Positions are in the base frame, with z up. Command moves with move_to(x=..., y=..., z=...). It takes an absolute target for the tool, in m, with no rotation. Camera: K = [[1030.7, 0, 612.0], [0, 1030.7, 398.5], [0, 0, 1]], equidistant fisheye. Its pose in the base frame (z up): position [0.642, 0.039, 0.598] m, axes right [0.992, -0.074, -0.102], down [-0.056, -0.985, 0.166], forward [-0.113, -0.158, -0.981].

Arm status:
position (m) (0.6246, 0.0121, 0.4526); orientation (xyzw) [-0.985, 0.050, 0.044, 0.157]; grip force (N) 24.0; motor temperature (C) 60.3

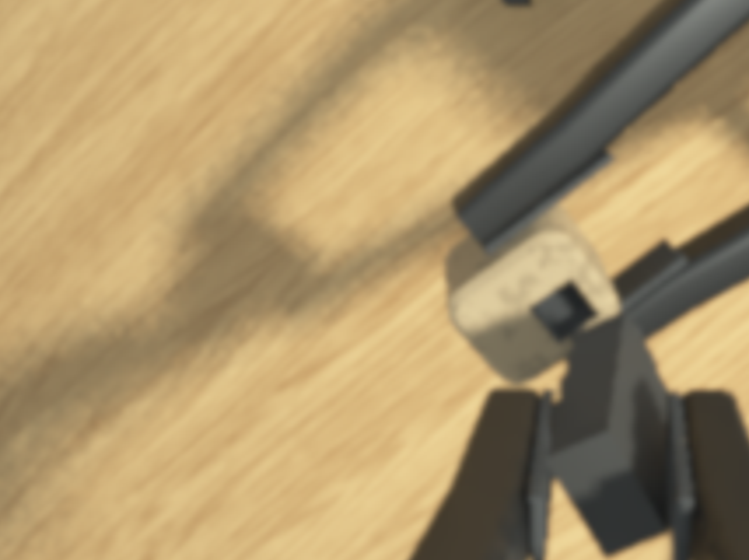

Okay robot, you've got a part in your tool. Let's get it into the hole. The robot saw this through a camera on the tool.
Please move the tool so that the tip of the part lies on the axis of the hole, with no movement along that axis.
move_to(x=0.6164, y=0.0140, z=0.4556)
